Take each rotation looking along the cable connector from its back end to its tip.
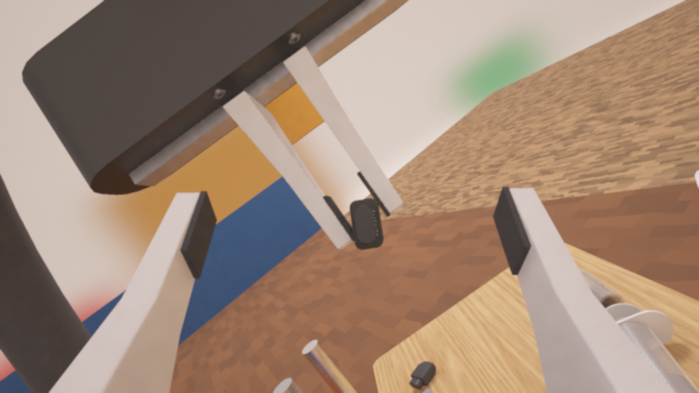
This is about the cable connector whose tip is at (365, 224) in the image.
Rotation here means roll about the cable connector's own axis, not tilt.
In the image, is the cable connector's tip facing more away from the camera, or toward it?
toward

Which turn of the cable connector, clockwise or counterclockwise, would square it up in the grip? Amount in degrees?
clockwise, 26 deg
